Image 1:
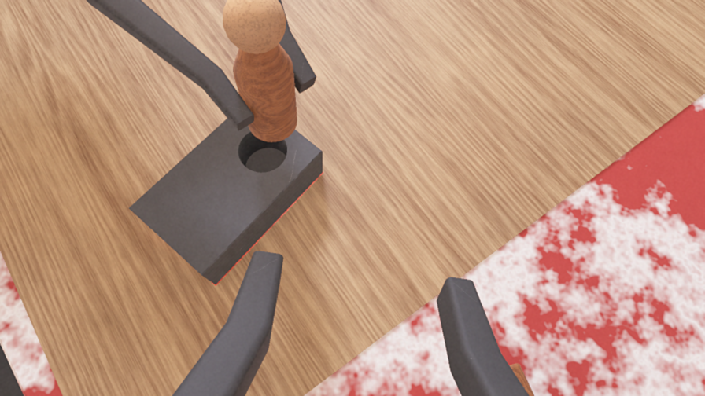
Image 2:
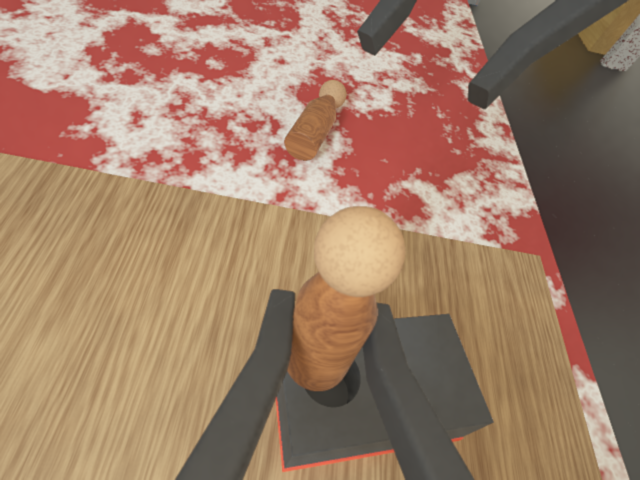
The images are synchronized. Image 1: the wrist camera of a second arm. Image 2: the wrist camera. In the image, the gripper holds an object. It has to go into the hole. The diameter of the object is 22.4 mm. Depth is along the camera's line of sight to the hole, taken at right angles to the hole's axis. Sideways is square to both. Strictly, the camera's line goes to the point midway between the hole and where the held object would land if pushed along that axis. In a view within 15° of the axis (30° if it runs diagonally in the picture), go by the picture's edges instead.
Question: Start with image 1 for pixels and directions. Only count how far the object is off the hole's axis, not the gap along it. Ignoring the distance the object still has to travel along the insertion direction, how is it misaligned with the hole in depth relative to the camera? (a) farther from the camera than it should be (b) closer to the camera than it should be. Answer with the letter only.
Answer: a
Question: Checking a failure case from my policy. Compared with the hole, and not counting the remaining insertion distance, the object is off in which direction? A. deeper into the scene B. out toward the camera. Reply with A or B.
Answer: A
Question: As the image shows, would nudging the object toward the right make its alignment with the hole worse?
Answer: Yes
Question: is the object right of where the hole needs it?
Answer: yes
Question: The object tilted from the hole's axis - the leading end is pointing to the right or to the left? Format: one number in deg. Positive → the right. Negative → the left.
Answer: -1
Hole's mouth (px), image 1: [262, 150]
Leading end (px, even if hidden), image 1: [272, 120]
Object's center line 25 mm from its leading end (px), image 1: [267, 89]
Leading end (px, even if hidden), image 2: [316, 358]
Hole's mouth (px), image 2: [331, 375]
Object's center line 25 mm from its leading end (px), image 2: [328, 327]
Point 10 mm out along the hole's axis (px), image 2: [336, 366]
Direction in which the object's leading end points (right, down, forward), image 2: [-0.15, 0.61, 0.77]
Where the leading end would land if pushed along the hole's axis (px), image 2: [308, 376]
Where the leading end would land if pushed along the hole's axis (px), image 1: [276, 138]
